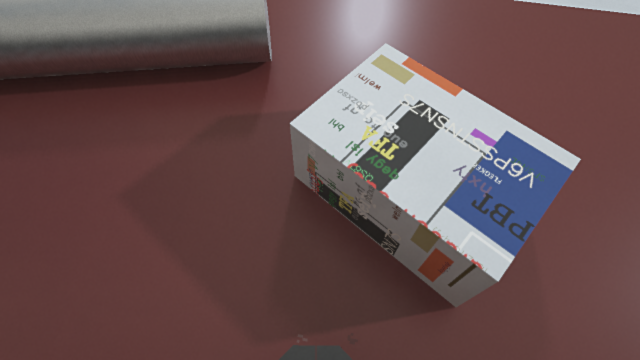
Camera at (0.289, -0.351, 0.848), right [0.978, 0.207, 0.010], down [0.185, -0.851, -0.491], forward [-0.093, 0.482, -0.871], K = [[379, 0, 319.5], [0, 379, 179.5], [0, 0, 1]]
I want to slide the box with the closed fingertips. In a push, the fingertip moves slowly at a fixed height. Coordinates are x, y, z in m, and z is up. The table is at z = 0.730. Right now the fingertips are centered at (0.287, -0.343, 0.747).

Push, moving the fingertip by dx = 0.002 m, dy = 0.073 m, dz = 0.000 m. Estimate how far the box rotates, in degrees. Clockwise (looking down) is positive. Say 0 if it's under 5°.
32

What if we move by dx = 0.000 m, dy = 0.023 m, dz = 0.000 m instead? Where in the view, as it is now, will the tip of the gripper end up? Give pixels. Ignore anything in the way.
(333, 262)
